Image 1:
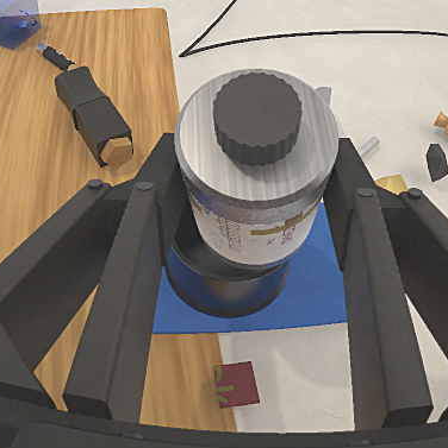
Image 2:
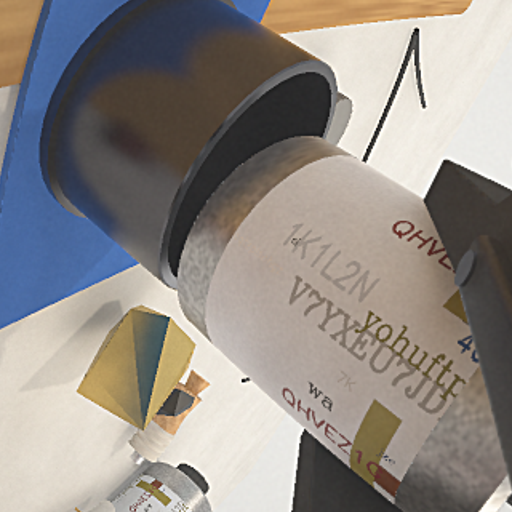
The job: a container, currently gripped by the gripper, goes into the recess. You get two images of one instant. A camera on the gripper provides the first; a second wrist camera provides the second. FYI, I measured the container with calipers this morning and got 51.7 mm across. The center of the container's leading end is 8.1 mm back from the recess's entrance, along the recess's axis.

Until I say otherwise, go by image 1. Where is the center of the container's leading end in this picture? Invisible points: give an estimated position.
(254, 216)
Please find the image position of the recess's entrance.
(232, 223)
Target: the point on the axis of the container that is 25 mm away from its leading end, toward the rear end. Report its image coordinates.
(254, 194)
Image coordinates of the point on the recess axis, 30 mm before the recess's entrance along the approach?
(238, 183)
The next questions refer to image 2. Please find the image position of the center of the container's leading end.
(264, 235)
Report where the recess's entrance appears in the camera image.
(255, 181)
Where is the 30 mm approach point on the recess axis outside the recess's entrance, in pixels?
(362, 257)
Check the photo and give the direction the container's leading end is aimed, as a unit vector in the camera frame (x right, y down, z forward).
[-0.73, -0.50, 0.46]
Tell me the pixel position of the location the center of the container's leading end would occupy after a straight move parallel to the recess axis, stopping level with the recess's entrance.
(237, 215)
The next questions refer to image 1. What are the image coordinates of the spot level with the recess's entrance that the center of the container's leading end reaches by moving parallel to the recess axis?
(252, 226)
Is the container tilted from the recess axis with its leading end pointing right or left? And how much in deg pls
Right, 4°
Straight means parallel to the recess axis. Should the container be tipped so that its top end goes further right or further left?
right
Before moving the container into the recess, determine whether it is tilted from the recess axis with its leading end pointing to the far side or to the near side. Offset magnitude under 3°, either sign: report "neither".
Far side
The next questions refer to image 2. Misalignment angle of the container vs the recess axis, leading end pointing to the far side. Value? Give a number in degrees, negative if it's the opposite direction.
16
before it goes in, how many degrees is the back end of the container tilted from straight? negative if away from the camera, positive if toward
+16°
